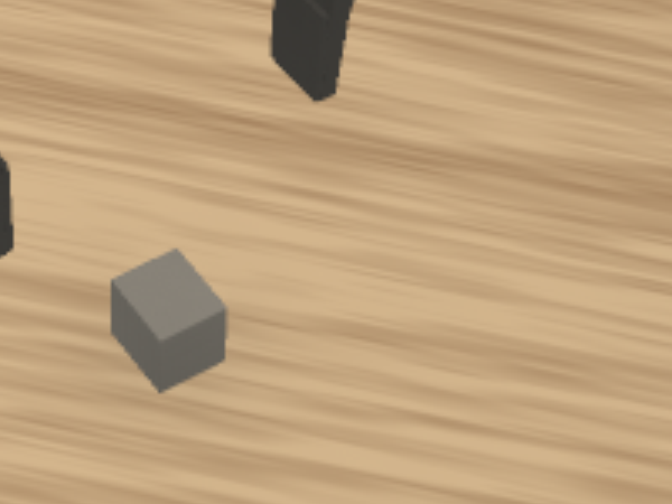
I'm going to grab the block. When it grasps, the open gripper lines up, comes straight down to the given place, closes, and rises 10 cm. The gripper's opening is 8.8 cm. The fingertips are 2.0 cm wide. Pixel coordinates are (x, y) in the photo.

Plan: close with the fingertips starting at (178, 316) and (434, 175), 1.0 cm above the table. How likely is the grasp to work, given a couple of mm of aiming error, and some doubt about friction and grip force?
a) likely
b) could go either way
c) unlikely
c
